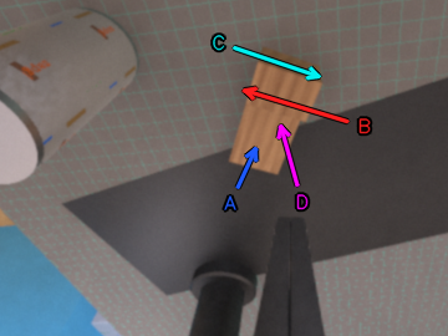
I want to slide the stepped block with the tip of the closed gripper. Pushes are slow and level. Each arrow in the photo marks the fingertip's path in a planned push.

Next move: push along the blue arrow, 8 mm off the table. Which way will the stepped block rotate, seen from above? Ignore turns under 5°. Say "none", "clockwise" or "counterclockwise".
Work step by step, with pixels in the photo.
The push goes from [238, 187] to [255, 149].
In the photo, it goes mostly up.
The center of mass is at [275, 107].
The push's line passes through the center of mass.
Pushing up, through the center of mass, slides it with almost no turn.
Answer: none
